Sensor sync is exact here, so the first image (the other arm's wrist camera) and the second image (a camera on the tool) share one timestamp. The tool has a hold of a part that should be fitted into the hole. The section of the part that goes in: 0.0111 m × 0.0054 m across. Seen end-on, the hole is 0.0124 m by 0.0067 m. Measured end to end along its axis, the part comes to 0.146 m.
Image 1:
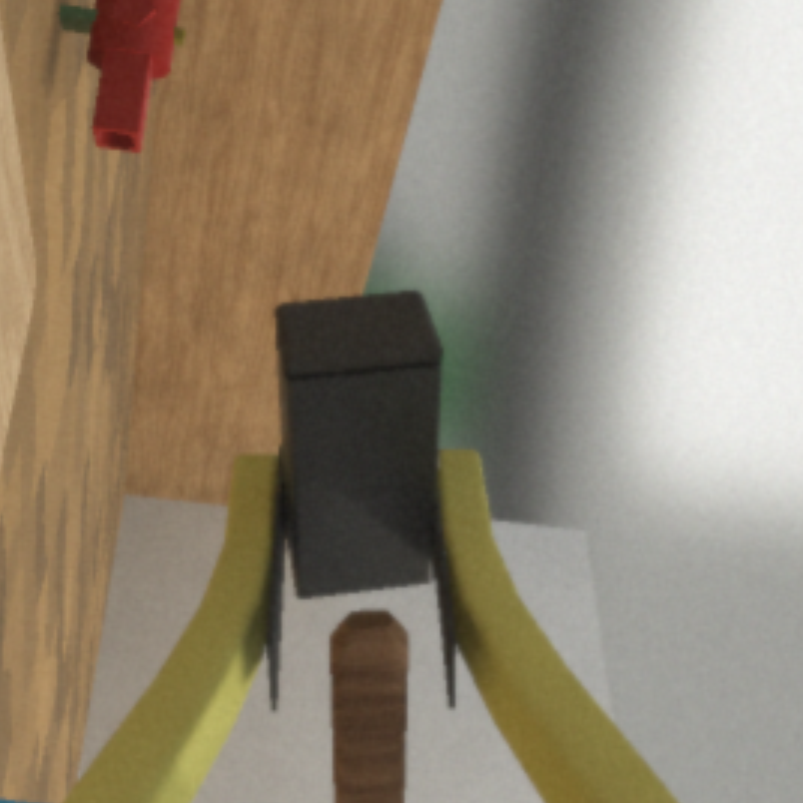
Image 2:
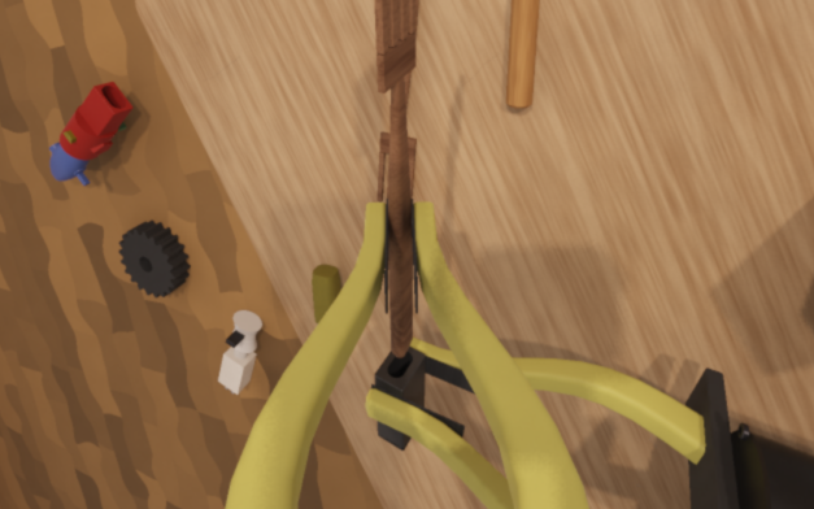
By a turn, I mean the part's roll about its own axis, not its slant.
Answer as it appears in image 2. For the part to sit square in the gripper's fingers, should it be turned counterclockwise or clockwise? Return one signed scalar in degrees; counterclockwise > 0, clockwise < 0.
27
